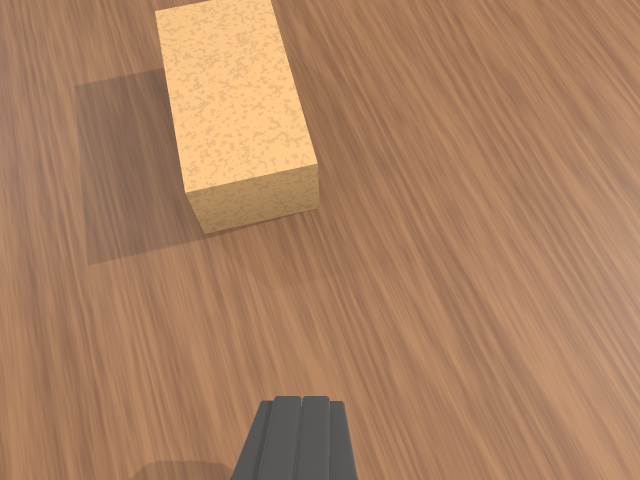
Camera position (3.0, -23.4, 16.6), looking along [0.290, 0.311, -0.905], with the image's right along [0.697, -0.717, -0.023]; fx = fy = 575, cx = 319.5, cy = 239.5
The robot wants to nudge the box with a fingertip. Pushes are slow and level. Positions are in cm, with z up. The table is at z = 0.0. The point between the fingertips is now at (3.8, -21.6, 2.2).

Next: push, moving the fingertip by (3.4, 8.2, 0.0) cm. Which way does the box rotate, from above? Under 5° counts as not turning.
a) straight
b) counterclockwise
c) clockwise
c

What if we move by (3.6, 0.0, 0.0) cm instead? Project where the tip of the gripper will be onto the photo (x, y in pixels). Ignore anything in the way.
(400, 319)
